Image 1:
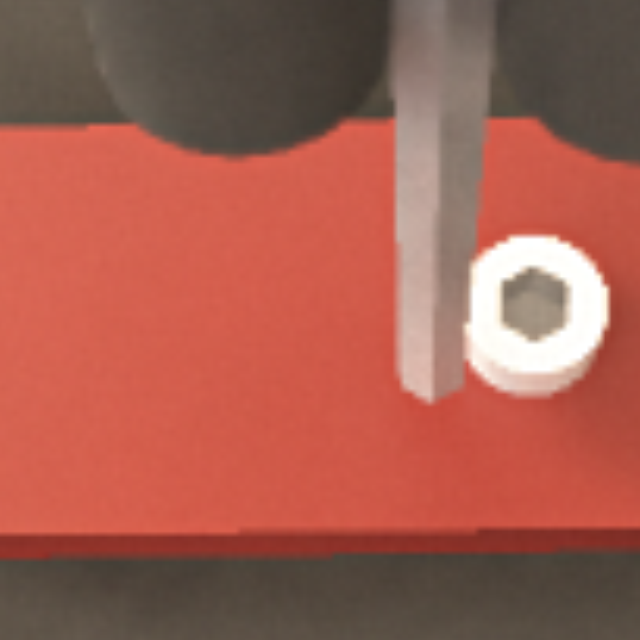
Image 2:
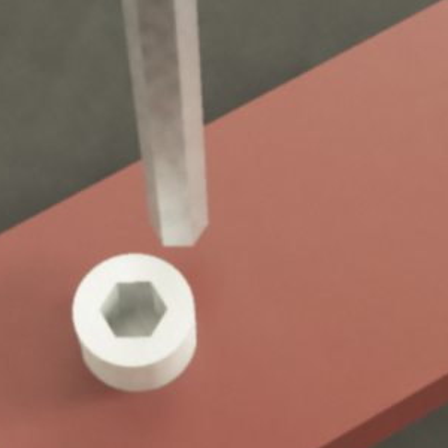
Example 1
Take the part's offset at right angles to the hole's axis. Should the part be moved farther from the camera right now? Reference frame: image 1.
Yes

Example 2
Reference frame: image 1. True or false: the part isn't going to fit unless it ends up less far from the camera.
False

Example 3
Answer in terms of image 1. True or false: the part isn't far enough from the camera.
True

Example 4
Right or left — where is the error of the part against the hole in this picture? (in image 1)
Left

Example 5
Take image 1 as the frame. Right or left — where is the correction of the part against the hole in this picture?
Right
